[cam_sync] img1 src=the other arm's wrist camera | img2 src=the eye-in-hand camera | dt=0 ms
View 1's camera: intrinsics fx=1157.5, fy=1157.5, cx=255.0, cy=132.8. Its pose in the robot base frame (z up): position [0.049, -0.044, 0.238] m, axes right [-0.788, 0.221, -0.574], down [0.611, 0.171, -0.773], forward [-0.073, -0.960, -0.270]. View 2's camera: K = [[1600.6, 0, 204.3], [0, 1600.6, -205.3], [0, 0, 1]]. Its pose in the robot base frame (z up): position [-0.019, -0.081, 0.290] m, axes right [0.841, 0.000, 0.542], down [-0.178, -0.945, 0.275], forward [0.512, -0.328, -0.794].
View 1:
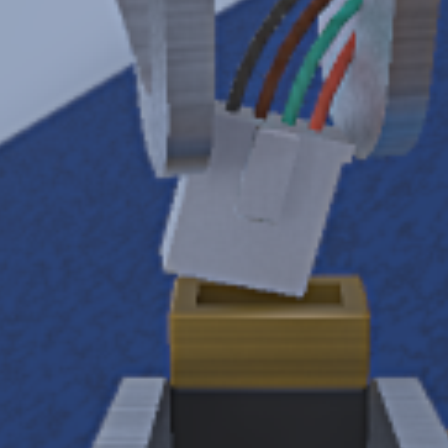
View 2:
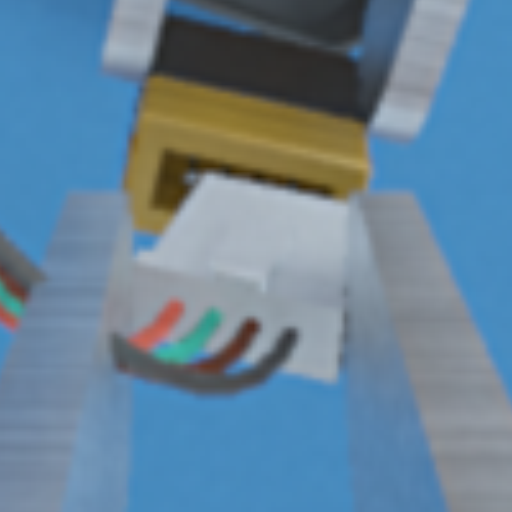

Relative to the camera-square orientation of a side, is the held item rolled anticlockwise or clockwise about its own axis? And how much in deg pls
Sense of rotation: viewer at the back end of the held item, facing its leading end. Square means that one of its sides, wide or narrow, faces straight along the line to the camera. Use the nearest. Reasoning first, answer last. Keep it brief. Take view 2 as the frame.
Across its leading end, its midline runs from (204, 201) to (374, 238)
Square to the camera, that would run from (212, 175) to (365, 265)
So it's rolled about 20° anticlockwise
Answer: 20° anticlockwise

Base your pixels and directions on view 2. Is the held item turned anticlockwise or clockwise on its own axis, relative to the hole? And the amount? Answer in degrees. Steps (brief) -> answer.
Across its leading end, its midline runs from (204, 201) to (374, 238)
Matched to the hole, that would run from (206, 190) to (371, 250)
So it's rolled about 8° anticlockwise
Answer: 8° anticlockwise

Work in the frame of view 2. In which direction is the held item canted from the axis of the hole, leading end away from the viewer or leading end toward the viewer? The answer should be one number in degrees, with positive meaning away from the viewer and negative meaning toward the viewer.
3

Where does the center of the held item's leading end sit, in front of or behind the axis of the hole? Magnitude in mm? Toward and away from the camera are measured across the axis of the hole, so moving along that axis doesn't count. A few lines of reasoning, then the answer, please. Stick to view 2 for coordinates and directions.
View 2: leading end at (288, 219), hole at (241, 197)
View 1: leading end at (230, 275), hole at (269, 293)
Let g be the gap along the axis, d the offset away from view 2's camera, and s the offset to the right in view 2
s ≈ 4.0 mm
In view 2 it looks 1.7 mm out along the axis: 0.48 g + 0.88 d - 0.03 s = 1.7
In view 1 it looks 1.8 mm out along the axis: 0.92 g + 0.37 d - 0.09 s = 1.8
Solving: g = 1.9 mm, d = 1.0 mm
Answer: 1.0 mm behind

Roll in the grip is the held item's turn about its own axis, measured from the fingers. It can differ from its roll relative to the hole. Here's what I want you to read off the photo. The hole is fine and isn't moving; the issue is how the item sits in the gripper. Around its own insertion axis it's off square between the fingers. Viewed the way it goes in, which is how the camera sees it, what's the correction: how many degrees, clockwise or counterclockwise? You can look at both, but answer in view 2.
5 degrees counterclockwise

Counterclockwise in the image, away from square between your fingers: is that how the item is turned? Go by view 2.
No

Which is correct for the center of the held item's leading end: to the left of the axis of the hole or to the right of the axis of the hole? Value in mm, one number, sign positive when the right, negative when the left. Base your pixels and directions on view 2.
4.0
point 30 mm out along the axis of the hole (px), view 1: (270, 13)
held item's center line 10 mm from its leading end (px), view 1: (254, 188)
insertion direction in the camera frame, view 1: [0.00, 0.97, 0.26]
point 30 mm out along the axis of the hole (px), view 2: (234, 413)
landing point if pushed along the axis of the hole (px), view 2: (287, 207)
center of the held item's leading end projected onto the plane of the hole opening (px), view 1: (230, 293)
